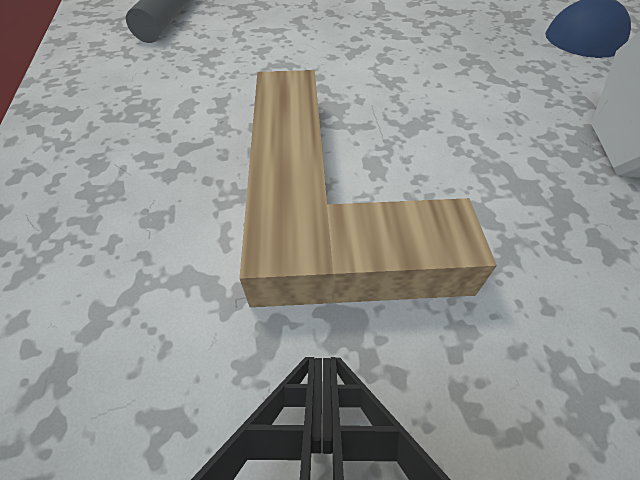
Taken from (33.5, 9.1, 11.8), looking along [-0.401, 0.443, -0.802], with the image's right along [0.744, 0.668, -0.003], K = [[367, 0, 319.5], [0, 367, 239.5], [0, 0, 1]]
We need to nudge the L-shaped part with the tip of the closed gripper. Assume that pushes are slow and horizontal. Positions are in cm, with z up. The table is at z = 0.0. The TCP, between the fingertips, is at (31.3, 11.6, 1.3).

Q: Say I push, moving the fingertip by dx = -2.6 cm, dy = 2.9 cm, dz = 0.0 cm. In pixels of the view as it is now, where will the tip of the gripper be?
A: (322, 250)

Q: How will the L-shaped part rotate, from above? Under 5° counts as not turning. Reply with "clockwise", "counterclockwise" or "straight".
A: straight

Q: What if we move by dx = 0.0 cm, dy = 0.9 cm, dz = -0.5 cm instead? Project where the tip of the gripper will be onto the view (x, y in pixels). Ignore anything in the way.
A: (341, 347)
